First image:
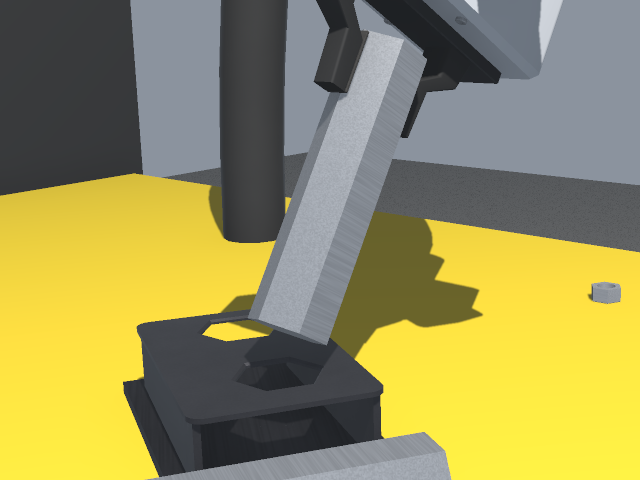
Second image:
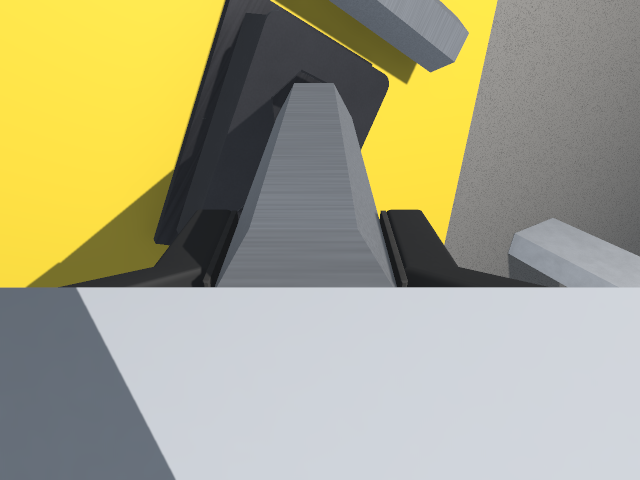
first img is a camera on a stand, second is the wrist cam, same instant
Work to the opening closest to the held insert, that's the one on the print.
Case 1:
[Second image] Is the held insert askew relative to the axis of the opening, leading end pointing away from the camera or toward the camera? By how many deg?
away, 28 degrees
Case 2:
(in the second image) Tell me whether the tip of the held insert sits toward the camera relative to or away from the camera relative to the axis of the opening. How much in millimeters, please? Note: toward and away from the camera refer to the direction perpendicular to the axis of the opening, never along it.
toward, 4 mm
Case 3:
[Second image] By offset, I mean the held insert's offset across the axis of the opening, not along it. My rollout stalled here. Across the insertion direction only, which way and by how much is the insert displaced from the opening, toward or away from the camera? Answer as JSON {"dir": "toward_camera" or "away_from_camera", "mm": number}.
{"dir": "toward_camera", "mm": 4}
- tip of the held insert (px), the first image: (286, 331)
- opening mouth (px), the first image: (278, 373)
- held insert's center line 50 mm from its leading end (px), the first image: (328, 214)
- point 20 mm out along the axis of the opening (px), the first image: (276, 325)
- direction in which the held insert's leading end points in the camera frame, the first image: [-0.33, 0.93, -0.14]
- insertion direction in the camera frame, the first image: [0.03, 0.97, 0.23]
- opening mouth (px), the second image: (304, 112)
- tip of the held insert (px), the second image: (314, 118)
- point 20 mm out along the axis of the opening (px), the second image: (325, 122)
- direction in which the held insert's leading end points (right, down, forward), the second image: [0.00, -0.53, 0.85]
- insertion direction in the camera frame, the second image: [-0.51, -0.47, 0.72]
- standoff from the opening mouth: 17 mm
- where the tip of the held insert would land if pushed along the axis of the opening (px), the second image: (297, 109)
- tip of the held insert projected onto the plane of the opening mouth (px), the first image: (288, 371)
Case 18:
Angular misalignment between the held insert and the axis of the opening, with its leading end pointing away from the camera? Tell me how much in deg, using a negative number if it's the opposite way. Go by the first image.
-21
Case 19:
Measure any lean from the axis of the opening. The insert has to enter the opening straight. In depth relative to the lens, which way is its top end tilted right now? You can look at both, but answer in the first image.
Away from the lens
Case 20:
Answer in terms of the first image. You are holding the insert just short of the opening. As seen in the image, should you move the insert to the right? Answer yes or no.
No
